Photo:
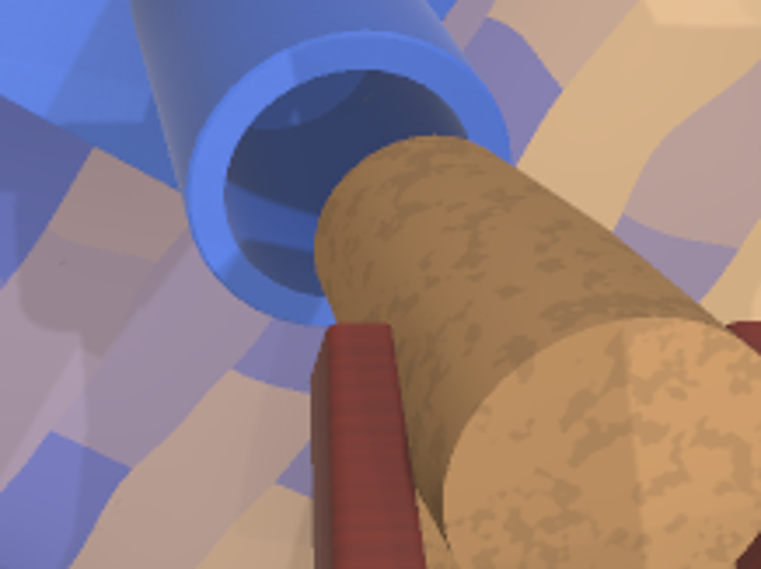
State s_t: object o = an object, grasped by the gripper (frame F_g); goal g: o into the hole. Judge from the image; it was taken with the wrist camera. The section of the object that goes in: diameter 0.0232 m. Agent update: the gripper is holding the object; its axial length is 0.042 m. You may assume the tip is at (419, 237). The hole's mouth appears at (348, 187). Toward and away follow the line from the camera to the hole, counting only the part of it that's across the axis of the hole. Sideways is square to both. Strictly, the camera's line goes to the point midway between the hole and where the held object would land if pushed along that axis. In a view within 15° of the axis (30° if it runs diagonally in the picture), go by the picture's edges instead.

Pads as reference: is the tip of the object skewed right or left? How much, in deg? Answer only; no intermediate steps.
Left, 5 deg
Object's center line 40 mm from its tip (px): (603, 461)
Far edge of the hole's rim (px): (396, 283)
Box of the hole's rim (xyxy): [224, 70, 474, 296]
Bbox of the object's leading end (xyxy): [314, 136, 525, 333]
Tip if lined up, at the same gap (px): (372, 238)
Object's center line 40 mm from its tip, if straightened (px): (548, 486)
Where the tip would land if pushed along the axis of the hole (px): (393, 186)
